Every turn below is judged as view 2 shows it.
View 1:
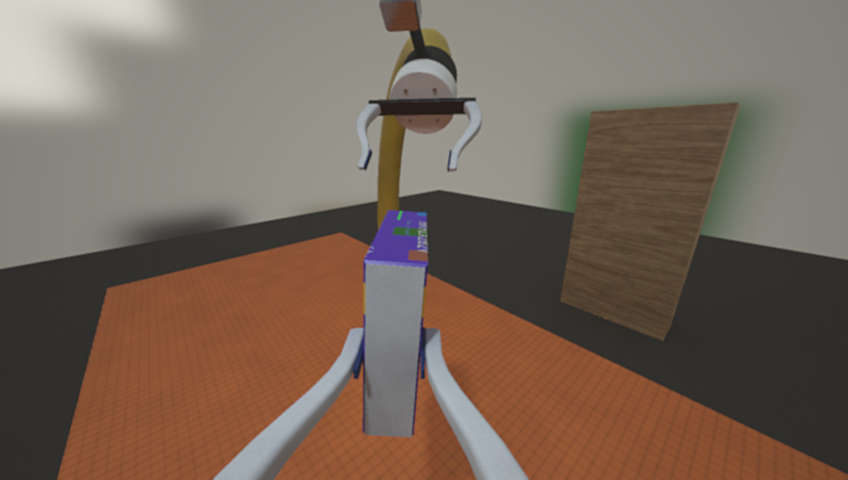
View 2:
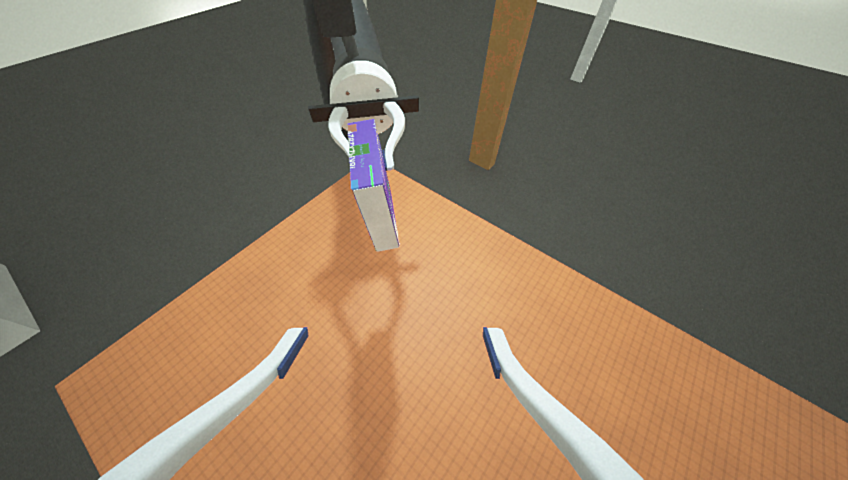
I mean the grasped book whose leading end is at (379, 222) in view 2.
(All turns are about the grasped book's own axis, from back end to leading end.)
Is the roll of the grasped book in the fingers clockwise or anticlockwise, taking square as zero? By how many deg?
4° anticlockwise
